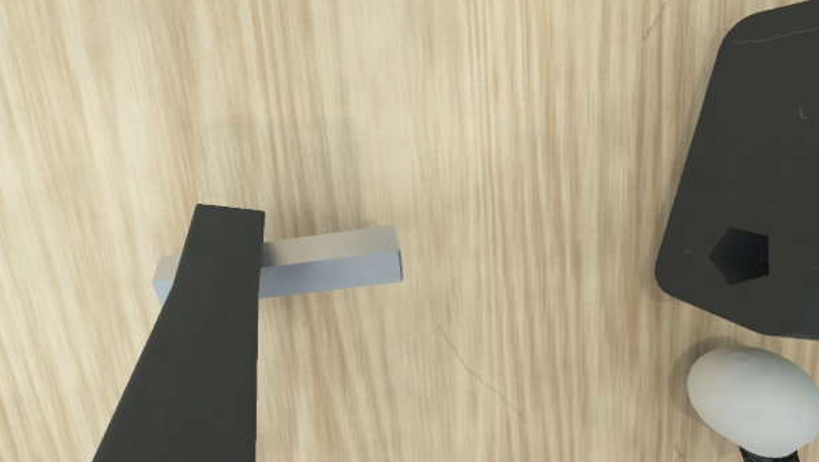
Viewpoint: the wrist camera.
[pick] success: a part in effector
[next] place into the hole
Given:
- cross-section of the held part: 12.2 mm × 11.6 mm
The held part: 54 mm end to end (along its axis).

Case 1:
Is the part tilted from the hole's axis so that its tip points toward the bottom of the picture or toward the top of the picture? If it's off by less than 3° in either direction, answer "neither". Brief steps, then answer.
Tip at (399, 253)
50 mm back along its center line: (180, 281)
If it were straight, that would be at (163, 228)
The difference has a component of 56.2 px toward the bottom of the picture
At about 4.58 px/mm, that's 56.2 / 4.58 = 12.3 mm
Its rear end leans asin(12.3 / 50) = 14° that way, so its tip points toward the top of the picture
=> Up
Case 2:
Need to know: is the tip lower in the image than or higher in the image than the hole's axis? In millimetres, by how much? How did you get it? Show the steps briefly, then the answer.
Tip at (399, 253), hole at (739, 256)
Gap along the axis ≈ 78.3 mm
Pushed straight in, it lands at (731, 290)
Its miss has a component of 34.7 px toward the bottom of the picture
Scale that way ≈ 4.39 px/mm
Offset = 34.7 / 4.39 = 7.9 mm
=> 7.9 mm lower
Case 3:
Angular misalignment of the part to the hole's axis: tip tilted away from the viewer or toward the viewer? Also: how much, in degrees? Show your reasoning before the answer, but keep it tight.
If it were straight, the part would be seen about 73° from end-on
It's seen about 86° from end-on
Its rear end leans 86 - 73 = 13° away from the viewer, so its tip points toward the viewer
=> 13° toward
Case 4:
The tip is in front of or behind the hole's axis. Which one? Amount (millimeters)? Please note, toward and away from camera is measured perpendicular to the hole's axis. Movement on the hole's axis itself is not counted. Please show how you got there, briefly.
Tip at (399, 253), hole at (739, 256)
Gap along the axis ≈ 78.3 mm
Pushed straight in, it lands at (731, 290)
Its miss has a component of 4.4 px away from the viewer
Scale that way ≈ 4.66 px/mm
Offset = 4.4 / 4.66 = 0.9 mm
=> 0.9 mm behind
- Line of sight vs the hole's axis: 41°
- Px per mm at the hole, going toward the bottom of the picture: 4.4
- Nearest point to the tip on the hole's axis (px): (404, 217)
